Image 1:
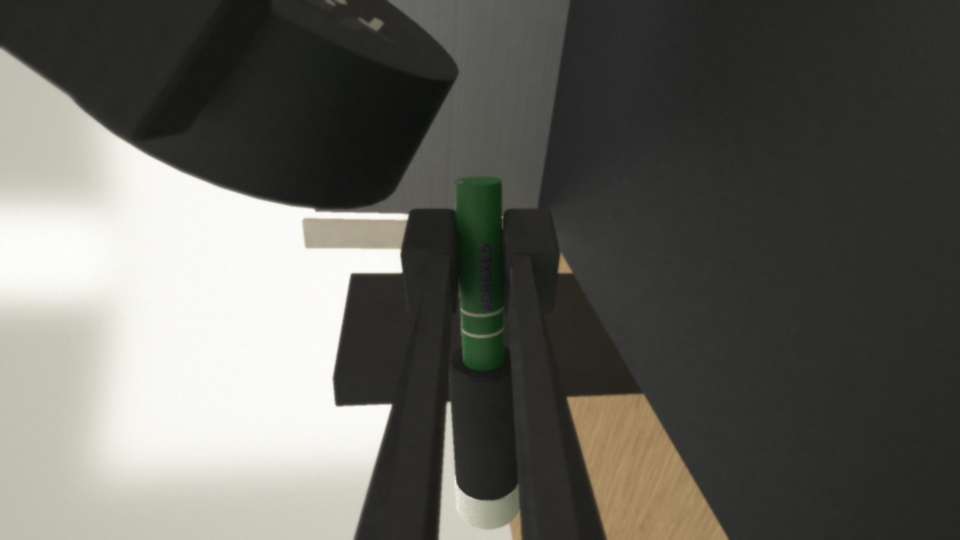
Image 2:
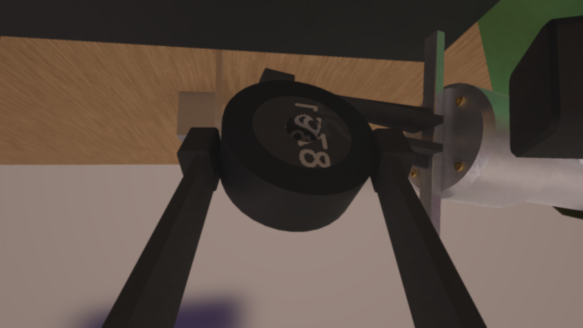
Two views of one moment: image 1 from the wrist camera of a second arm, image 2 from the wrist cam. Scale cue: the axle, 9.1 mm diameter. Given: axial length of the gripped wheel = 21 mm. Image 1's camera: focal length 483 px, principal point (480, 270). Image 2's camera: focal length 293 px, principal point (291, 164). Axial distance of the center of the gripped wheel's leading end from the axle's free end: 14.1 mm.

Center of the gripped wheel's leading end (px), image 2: (288, 171)
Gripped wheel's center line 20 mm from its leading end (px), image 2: (302, 130)
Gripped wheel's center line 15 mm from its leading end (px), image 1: (286, 17)
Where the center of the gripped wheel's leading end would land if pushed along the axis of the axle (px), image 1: (271, 204)
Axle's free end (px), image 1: (477, 180)
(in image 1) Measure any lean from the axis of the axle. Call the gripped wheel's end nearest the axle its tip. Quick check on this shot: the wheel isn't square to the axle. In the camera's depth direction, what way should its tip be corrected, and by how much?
Toward the camera, 19°
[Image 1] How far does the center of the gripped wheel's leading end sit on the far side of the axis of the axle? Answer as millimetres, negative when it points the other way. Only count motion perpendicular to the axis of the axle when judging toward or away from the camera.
-7
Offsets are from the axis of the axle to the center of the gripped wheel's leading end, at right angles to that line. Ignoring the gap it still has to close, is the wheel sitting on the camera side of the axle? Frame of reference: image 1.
Yes
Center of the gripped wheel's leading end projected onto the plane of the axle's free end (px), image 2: (289, 175)
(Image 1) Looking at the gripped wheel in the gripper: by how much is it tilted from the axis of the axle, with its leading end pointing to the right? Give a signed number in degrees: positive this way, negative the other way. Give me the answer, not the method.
-30
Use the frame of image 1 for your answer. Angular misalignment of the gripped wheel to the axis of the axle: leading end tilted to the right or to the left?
Left
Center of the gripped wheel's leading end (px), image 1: (253, 112)
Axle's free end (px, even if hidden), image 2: (263, 92)
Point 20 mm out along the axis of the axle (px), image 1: (473, 66)
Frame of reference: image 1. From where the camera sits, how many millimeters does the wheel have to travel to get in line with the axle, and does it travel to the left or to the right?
36 mm, to the right
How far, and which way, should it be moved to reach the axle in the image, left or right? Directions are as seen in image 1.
36 mm right
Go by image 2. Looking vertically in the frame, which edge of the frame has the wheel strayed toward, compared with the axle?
The bottom edge
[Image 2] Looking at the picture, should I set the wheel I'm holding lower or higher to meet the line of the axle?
higher
